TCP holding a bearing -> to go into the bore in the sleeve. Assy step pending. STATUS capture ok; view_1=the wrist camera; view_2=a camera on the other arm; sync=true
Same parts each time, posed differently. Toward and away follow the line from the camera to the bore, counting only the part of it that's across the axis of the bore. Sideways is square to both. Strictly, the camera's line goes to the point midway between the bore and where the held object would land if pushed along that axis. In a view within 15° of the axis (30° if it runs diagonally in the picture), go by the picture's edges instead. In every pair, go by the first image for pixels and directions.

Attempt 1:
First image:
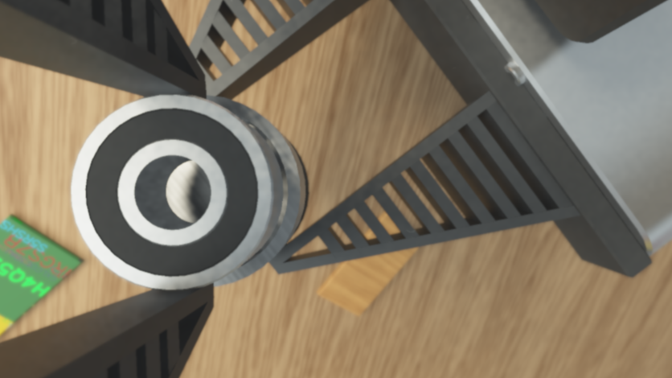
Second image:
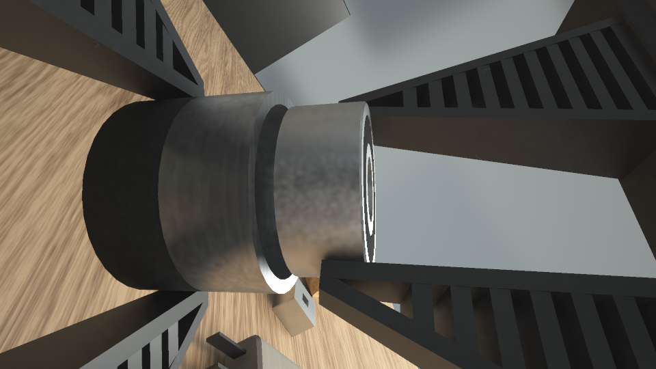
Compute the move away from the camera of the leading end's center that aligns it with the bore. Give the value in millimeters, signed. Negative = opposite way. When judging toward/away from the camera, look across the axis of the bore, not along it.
0.0
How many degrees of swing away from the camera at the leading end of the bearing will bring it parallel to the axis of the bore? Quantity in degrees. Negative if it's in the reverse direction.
0

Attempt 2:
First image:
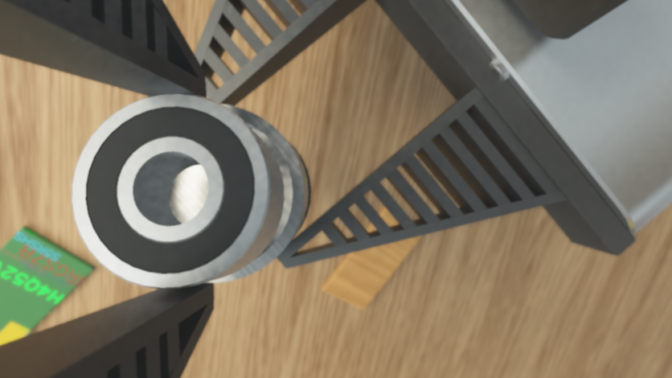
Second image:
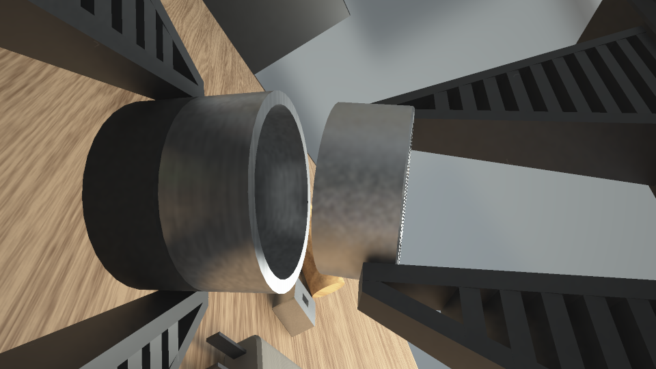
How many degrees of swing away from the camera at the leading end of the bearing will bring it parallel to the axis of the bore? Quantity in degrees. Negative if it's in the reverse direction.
+3

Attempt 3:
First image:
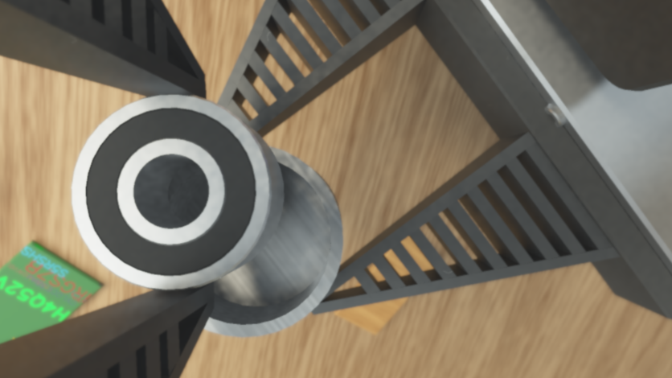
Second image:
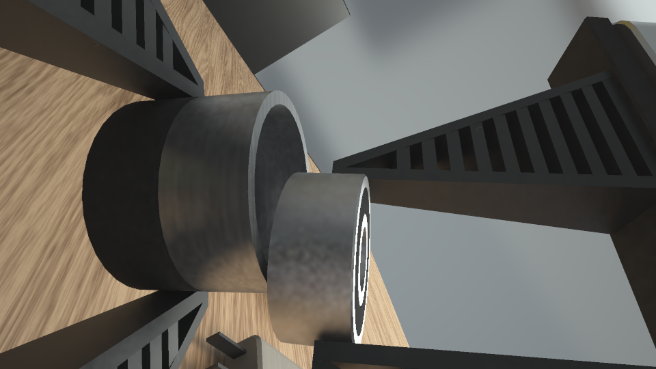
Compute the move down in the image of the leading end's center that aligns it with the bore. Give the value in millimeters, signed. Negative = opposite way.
+7.9
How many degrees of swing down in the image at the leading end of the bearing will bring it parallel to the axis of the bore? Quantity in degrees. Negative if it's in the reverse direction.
-3

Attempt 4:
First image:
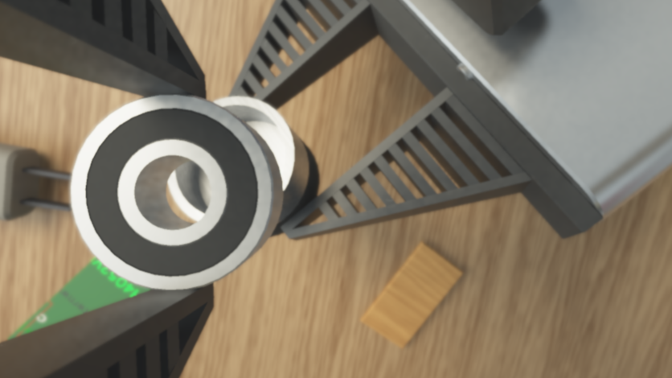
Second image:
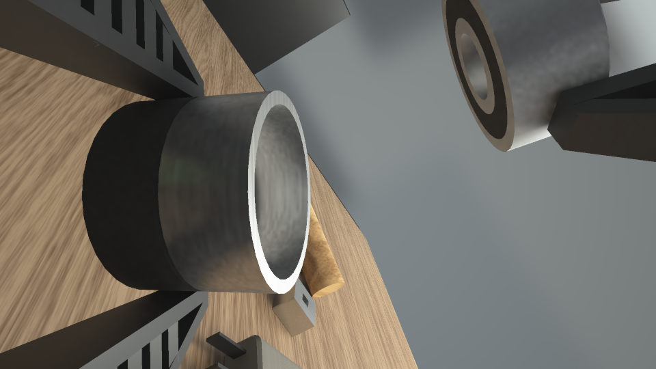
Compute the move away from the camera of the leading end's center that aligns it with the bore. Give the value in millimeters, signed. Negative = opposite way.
+16.5
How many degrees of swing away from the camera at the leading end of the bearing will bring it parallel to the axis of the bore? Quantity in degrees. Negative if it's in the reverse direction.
-17

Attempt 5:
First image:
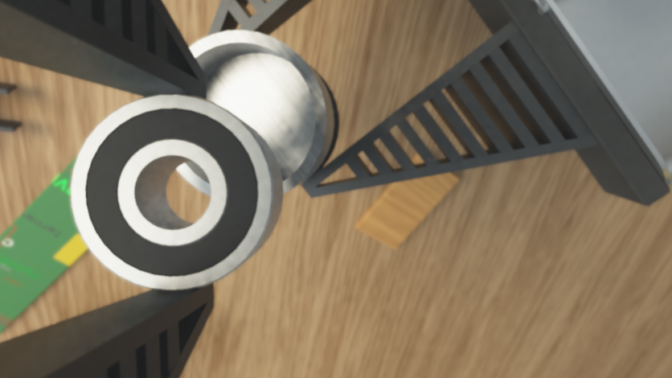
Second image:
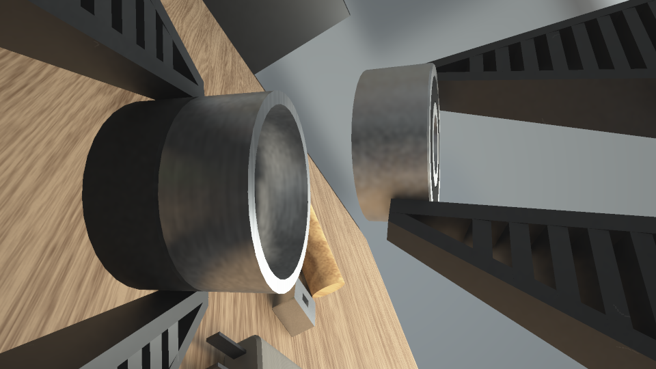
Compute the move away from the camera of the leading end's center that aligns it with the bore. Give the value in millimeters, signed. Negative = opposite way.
-4.4
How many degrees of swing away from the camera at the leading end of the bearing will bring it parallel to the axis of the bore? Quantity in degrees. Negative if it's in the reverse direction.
-7

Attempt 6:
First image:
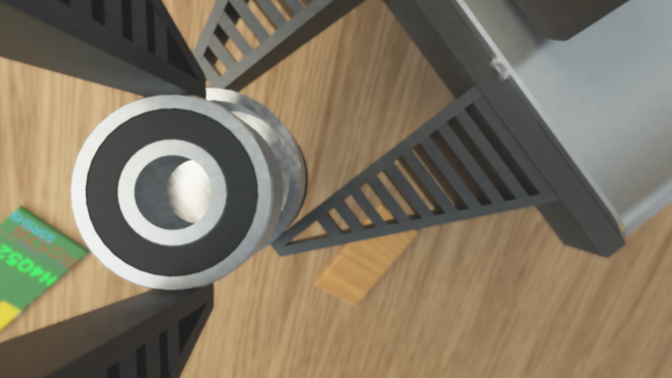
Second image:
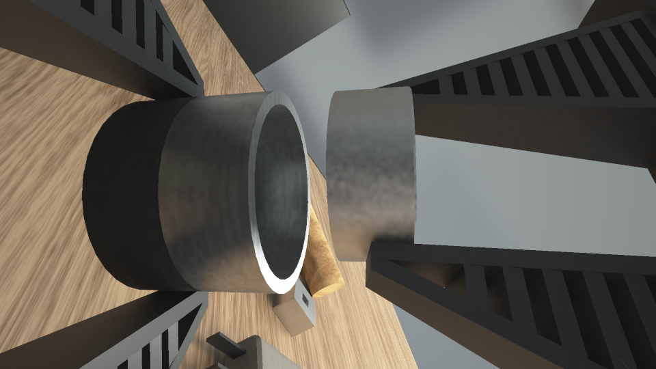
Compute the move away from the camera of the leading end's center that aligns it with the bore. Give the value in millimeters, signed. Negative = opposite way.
+0.4
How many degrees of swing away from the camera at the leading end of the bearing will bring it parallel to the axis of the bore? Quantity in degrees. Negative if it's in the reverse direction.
+1
